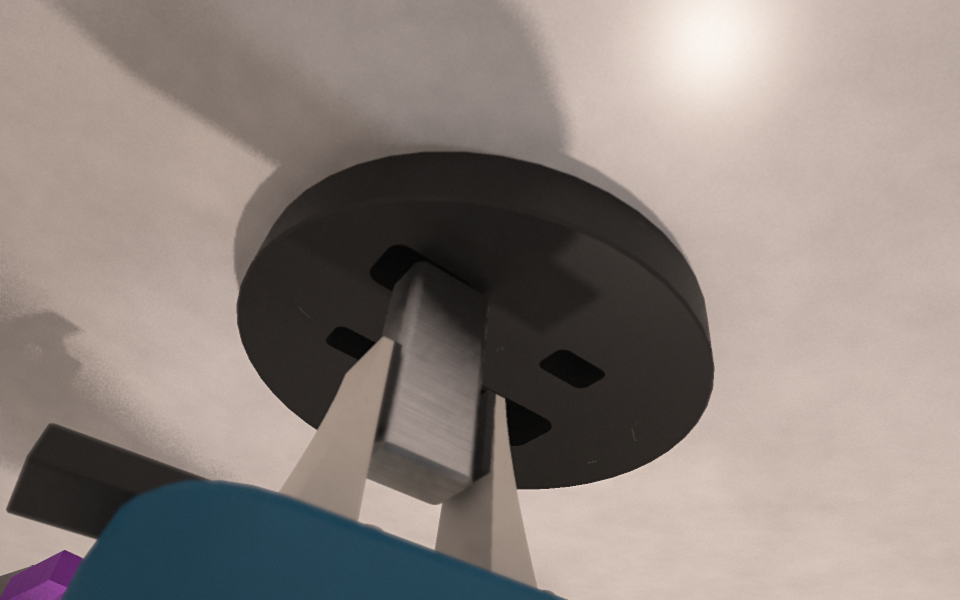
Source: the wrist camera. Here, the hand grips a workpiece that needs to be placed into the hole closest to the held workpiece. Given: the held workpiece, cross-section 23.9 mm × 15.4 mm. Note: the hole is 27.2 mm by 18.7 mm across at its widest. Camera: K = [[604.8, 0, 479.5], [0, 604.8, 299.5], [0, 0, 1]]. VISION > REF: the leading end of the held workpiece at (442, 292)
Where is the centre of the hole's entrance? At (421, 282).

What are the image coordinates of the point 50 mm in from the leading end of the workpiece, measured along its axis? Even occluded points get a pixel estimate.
(414, 454)

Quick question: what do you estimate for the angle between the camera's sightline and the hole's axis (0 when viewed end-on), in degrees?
48°

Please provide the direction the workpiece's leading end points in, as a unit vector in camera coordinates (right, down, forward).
[0.07, -0.71, 0.71]

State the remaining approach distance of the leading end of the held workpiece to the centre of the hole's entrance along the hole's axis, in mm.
2.7 mm

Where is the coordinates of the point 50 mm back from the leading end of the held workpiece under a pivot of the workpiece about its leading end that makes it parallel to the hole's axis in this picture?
(399, 458)

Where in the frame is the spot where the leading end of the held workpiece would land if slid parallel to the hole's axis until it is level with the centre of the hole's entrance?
(443, 285)

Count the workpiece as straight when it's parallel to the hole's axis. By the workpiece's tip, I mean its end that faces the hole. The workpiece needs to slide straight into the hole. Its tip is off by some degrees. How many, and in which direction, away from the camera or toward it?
4 degrees, away from the camera.

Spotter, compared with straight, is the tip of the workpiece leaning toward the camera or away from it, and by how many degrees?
Away from the camera, 4°

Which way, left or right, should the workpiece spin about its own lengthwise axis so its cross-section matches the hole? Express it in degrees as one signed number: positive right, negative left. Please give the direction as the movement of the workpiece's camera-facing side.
-1

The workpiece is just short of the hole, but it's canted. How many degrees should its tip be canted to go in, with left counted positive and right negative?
-3°

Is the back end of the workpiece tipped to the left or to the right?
right

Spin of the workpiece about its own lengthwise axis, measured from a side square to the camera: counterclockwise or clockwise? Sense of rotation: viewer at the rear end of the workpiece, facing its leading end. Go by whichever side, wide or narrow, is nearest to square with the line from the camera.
clockwise
